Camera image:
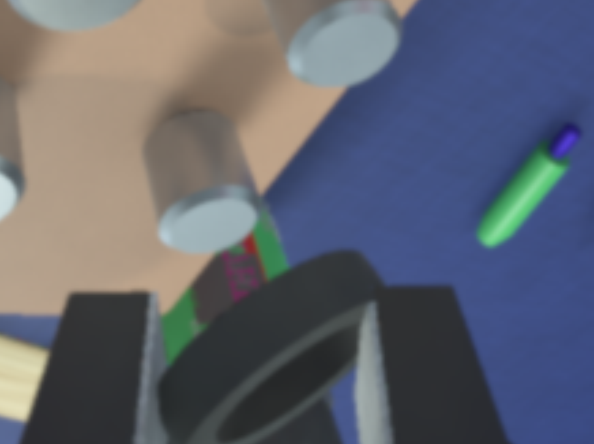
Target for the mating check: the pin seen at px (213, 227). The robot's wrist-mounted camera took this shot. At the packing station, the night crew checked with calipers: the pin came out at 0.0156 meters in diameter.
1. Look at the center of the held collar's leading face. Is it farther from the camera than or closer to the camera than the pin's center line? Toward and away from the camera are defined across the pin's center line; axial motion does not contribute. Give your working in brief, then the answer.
Leading end at [263, 330], pin at [213, 227]
Gap along the axis ≈ 24.8 mm
Pushed straight on, it lands at [212, 160]
Its miss has a component of 64.0 px closer to the camera
Scale that way ≈ 4.15 px/mm
Offset = 64.0 / 4.15 = 15.4 mm
So: closer
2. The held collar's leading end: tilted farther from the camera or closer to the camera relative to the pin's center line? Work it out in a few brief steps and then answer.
If it were straight, the held collar would be seen about 64° from end-on
It's seen about 74° from end-on
Its back end leans 74 - 64 = 10° farther from the camera, so its leading end points closer to the camera
So: closer
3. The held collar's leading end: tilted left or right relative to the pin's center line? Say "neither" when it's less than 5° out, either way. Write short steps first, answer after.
Leading end at [263, 330]
10 mm back along its center line: [312, 410]
If it were straight, that would be at [288, 417]
The difference has a component of 25.4 px right
At about 9.46 px/mm, that's 25.4 / 9.46 = 2.7 mm
Its back end leans asin(2.7 / 10) = 16° that way, so its leading end points left
So: left
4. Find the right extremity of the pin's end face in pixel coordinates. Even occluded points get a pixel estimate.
[255, 213]
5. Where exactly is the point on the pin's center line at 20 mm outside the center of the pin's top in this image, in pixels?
[249, 356]
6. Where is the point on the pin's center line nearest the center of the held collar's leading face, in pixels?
[259, 392]
